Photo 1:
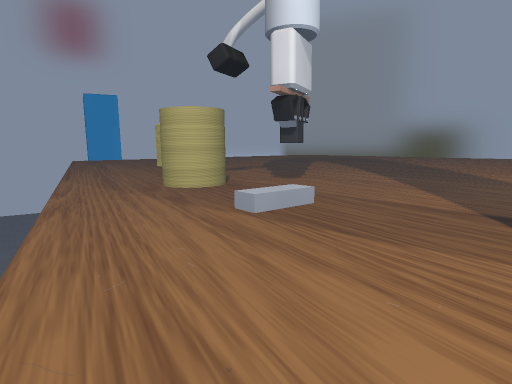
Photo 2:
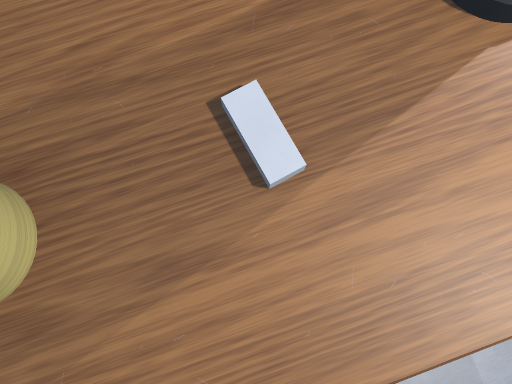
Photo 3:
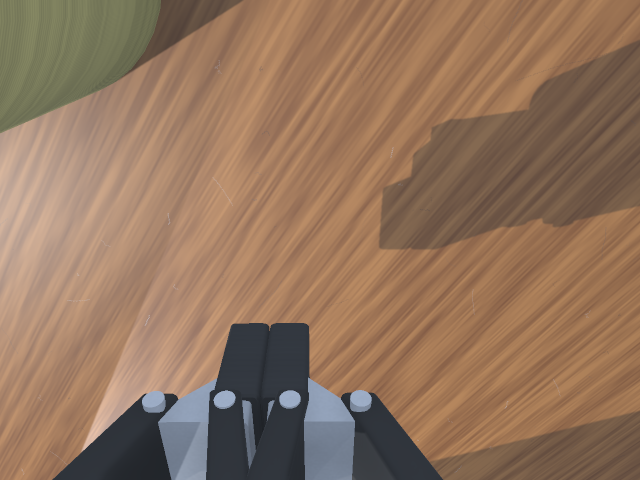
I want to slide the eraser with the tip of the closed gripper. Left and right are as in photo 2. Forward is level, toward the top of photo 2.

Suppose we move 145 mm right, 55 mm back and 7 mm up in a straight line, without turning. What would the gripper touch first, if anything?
Nothing
